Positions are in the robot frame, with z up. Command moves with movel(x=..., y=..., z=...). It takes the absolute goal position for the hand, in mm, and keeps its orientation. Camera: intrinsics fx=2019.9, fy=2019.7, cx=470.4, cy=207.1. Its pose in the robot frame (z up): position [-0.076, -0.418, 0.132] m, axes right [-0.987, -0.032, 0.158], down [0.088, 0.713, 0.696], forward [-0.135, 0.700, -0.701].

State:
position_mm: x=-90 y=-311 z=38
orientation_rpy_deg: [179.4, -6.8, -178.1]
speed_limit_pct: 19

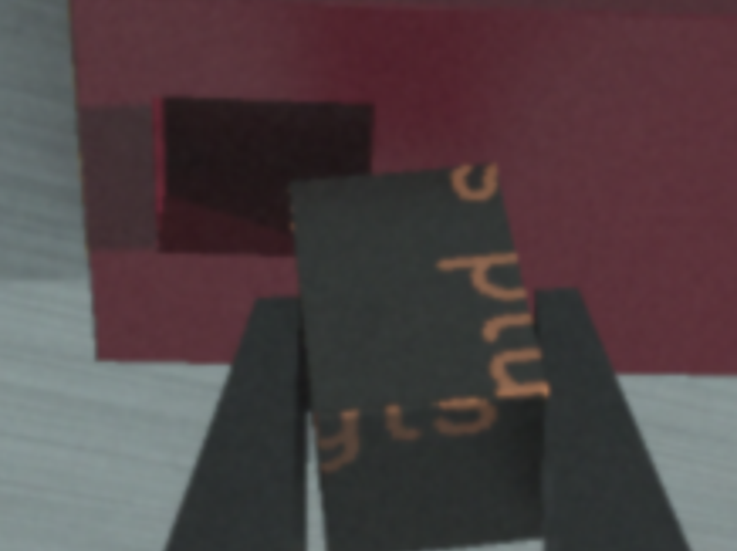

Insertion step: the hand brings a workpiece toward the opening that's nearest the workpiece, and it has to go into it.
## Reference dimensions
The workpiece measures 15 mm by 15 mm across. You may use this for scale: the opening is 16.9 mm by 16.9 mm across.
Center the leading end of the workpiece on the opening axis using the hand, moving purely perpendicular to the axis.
movel(x=-80, y=-309, z=37)

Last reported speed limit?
19%
